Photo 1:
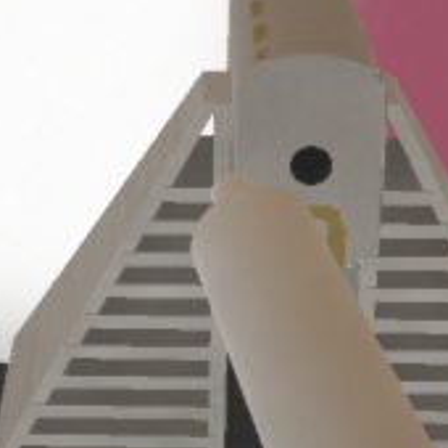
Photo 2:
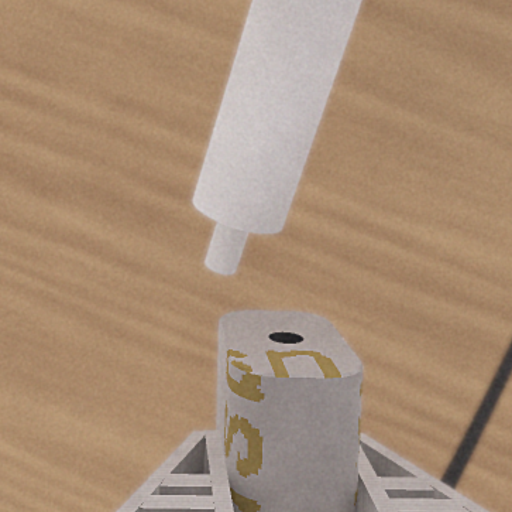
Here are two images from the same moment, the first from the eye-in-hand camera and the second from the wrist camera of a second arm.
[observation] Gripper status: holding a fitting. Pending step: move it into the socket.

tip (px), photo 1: [231, 189]
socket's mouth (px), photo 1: [311, 165]
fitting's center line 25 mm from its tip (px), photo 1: [323, 397]
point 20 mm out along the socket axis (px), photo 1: [331, 270]
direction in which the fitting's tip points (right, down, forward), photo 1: [-0.23, -0.47, 0.85]
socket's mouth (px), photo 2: [285, 337]
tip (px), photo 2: [219, 267]
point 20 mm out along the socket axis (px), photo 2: [292, 160]
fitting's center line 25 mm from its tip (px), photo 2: [289, 51]
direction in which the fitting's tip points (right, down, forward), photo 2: [-0.26, 0.92, 0.31]
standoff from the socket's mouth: 7.7 mm
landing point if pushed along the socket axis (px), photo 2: [218, 333]
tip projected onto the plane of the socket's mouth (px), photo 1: [229, 153]
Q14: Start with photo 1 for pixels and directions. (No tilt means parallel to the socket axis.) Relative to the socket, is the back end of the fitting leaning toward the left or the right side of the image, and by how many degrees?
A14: Toward the right side, 13 degrees
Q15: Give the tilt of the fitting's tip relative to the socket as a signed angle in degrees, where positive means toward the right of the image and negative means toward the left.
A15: -13°
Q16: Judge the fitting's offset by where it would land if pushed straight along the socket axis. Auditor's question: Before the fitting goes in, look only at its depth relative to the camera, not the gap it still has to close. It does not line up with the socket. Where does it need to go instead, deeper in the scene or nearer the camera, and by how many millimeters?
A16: Deeper in the scene, 2.1 mm
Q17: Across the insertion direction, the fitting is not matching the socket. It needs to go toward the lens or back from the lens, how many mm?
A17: Back from the lens, 2.1 mm.
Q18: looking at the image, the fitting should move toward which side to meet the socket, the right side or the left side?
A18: the right side
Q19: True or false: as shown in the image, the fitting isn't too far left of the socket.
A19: False
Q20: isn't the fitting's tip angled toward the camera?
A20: yes
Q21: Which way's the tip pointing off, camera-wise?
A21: Toward the camera.
